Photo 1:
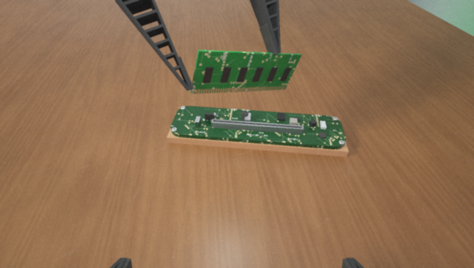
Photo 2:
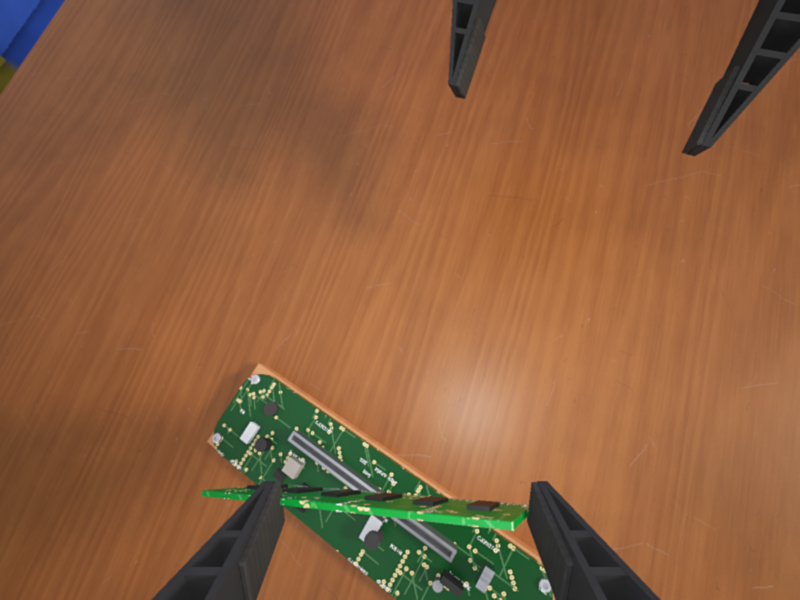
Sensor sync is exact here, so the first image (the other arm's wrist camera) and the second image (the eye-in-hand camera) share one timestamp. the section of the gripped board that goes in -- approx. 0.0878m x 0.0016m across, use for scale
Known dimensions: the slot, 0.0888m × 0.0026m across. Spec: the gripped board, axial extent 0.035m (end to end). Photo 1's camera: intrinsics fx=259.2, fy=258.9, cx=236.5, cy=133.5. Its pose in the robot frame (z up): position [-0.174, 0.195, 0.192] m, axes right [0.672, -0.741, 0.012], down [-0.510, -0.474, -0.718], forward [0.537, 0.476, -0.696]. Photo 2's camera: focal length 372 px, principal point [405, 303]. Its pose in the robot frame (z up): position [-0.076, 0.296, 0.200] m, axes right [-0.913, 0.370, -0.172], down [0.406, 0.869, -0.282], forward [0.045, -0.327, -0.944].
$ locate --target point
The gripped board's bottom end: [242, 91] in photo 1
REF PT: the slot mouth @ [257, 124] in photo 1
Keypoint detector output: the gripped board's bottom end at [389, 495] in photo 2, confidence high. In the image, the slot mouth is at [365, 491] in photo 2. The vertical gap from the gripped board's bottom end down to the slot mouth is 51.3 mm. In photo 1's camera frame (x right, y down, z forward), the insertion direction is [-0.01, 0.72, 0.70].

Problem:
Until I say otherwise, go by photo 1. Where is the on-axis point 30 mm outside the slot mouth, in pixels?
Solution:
[259, 99]
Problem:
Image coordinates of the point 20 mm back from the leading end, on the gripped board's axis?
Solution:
[249, 69]
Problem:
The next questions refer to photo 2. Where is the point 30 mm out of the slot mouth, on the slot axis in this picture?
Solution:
[344, 506]
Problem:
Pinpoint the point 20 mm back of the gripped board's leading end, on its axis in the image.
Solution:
[358, 501]
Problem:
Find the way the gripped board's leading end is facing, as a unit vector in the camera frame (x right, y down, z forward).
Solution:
[0.40, 0.36, 0.84]
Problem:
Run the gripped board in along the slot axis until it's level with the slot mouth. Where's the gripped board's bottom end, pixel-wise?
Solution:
[414, 472]
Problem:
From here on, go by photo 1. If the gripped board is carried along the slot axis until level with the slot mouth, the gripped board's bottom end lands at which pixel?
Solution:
[240, 136]
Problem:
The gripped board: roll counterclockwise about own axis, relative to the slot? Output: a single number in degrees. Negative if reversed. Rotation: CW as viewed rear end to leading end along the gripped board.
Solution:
+31.0
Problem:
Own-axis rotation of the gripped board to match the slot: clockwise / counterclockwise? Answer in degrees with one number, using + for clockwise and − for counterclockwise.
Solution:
+31.0
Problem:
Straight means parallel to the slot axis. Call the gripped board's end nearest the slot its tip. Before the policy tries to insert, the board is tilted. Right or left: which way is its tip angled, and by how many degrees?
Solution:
Left, 14.9 degrees
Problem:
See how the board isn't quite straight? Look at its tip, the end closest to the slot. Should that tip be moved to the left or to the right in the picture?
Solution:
Right
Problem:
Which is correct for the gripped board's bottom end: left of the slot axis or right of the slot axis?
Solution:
left
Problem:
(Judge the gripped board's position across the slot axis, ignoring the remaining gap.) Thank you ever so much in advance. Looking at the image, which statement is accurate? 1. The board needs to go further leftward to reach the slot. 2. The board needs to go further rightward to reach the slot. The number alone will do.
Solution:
2
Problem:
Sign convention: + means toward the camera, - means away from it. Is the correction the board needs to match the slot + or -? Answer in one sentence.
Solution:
The correction is -.
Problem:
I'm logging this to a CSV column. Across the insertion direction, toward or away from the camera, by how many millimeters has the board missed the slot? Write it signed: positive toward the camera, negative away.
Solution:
18.6
